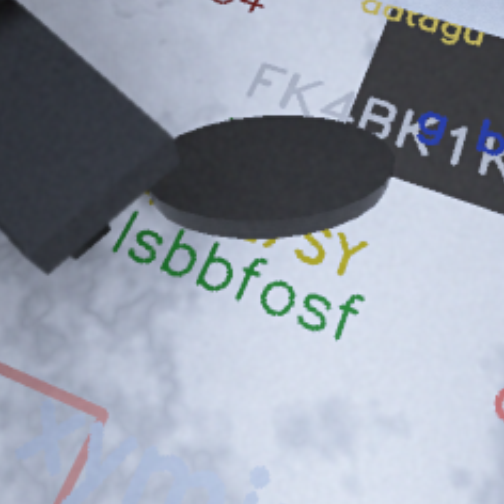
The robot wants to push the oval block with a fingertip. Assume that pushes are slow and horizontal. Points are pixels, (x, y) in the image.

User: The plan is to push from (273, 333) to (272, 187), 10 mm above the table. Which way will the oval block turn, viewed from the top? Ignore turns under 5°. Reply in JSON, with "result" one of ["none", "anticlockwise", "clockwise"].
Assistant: {"result": "none"}
